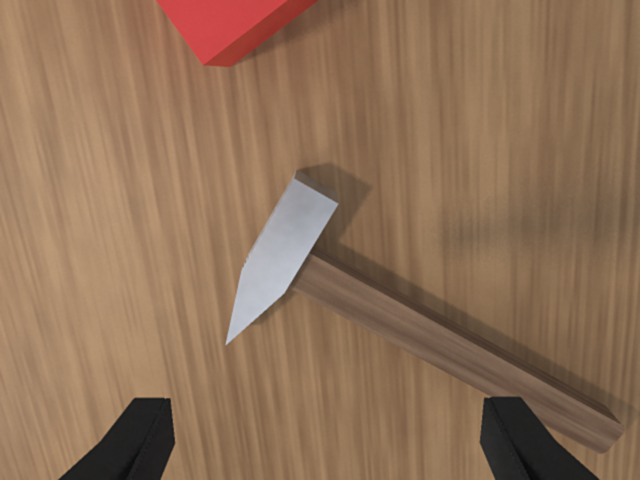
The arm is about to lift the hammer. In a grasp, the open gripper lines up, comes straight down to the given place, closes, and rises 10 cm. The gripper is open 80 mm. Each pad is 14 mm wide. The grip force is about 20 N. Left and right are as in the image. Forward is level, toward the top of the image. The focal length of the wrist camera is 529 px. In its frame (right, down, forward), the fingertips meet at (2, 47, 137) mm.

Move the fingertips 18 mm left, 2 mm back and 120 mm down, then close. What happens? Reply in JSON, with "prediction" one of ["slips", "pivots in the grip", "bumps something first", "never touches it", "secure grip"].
{"prediction": "secure grip"}

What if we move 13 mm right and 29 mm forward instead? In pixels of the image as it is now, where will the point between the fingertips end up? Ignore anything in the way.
(381, 319)

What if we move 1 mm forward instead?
(326, 417)
